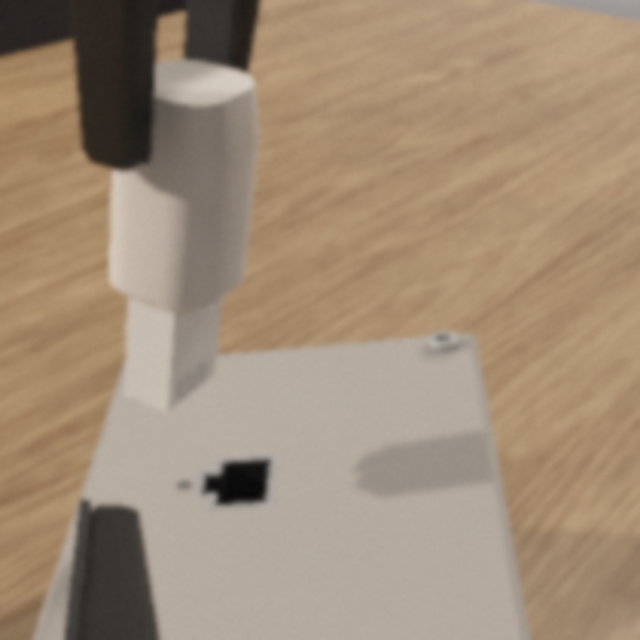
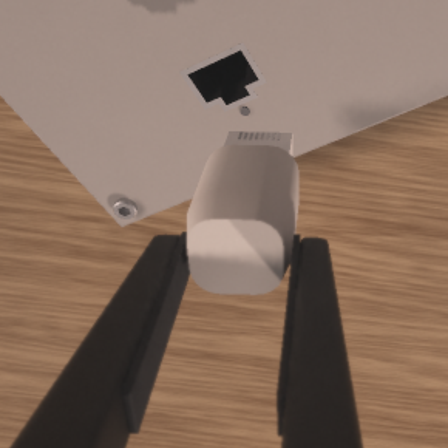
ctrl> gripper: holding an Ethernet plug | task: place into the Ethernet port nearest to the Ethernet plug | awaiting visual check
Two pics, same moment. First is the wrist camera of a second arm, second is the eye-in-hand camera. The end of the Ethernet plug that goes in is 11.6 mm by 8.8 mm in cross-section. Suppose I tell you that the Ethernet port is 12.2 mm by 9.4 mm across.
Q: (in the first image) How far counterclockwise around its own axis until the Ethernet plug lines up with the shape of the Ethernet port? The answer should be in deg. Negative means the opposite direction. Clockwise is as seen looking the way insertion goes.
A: 26
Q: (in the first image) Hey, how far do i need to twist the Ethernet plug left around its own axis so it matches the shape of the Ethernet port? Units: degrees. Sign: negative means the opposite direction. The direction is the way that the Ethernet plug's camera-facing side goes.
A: -26
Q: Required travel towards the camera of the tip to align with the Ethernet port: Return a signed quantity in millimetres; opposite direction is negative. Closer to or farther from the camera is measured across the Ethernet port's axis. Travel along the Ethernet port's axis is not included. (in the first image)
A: -4.3
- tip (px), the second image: (261, 148)
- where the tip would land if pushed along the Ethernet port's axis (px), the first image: (190, 506)
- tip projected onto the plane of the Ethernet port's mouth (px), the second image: (265, 94)
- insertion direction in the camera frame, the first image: [0.15, 0.81, 0.57]
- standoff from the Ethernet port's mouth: 18.7 mm
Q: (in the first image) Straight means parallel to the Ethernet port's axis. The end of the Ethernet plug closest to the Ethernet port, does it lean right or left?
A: It leans left.
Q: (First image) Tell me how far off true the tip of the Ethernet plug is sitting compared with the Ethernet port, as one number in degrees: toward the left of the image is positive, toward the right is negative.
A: 12°
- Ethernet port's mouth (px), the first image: (243, 481)
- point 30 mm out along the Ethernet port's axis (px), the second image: (210, 169)
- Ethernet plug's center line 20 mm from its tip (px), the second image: (250, 196)
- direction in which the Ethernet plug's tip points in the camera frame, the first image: [-0.05, 0.77, 0.64]
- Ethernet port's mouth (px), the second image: (223, 77)
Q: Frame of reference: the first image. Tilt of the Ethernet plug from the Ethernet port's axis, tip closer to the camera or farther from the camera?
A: farther
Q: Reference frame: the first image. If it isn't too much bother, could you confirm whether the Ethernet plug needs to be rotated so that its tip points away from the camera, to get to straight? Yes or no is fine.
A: No
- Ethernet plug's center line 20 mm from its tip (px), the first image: (179, 243)
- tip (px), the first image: (170, 386)
